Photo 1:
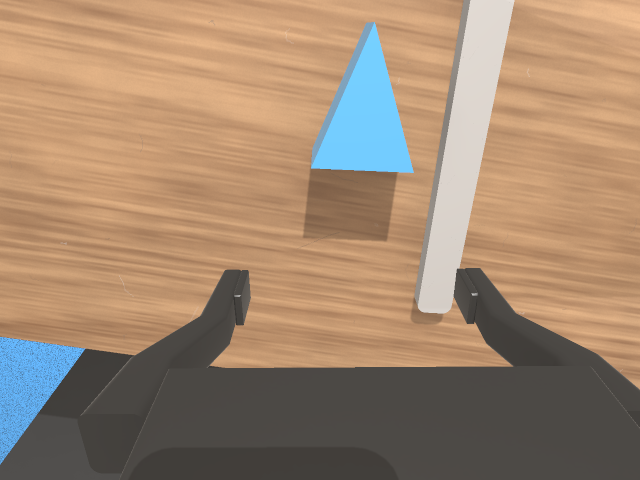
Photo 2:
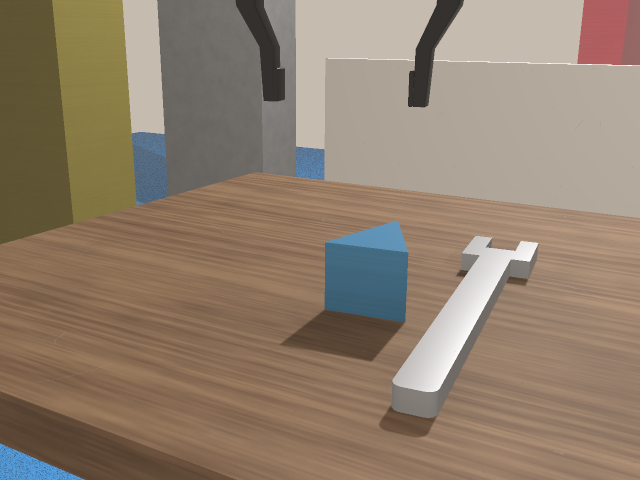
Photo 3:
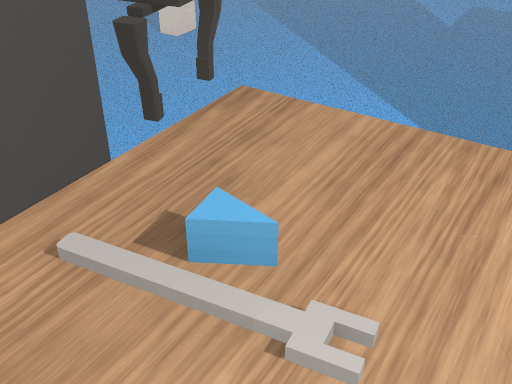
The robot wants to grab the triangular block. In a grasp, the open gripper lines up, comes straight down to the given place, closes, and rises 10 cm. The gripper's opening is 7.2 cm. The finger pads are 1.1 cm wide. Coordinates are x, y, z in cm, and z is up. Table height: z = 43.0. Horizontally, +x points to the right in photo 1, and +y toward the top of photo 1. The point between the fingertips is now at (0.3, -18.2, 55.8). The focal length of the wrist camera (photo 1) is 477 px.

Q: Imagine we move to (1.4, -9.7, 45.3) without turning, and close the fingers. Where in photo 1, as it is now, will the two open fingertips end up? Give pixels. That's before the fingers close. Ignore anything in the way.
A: (292, 22) and (441, 20)

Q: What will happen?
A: It's held firmly, and lifts cleanly.

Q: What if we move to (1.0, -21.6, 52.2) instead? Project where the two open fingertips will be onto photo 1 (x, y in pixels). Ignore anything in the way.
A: (280, 310) and (440, 309)

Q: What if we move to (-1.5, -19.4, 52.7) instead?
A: (218, 272) and (389, 271)

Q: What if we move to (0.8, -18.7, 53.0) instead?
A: (272, 261) and (448, 260)

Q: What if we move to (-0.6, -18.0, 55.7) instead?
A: (223, 279) and (428, 277)
